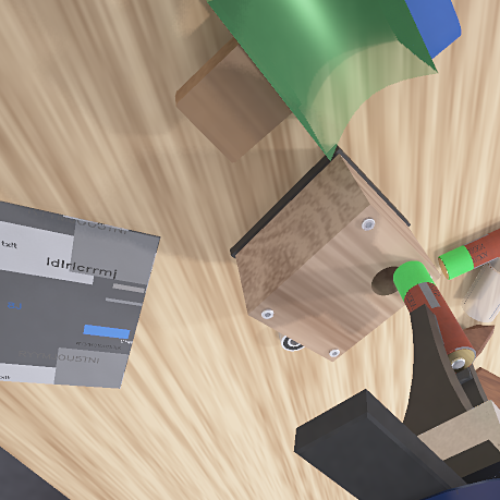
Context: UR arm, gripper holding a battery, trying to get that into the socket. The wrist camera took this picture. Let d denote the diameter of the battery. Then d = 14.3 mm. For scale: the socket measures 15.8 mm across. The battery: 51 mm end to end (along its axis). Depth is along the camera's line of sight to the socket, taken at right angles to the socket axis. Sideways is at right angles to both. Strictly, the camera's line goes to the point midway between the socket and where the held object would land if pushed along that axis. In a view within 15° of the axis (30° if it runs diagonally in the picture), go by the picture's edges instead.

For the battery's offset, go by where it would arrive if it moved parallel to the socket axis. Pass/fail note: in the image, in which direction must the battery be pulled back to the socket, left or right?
Left
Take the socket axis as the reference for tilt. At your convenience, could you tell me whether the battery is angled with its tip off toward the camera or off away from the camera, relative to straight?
Away
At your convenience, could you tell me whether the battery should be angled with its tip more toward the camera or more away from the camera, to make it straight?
Toward
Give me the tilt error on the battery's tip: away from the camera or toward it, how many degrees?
Away from the camera, 2°
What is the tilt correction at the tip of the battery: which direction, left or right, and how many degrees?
Left, 2°
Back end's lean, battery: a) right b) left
b
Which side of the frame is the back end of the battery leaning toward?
Left
